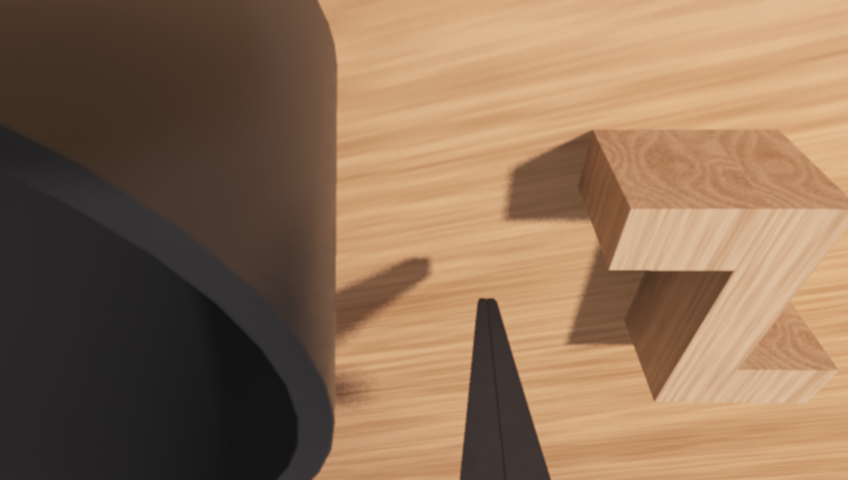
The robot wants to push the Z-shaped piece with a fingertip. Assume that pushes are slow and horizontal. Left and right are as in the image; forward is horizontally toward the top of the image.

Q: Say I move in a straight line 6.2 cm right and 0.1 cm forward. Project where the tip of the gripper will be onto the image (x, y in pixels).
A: [738, 306]

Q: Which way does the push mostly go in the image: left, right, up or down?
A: right

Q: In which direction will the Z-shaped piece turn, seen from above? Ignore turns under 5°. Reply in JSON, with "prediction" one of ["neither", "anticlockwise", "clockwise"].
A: {"prediction": "neither"}
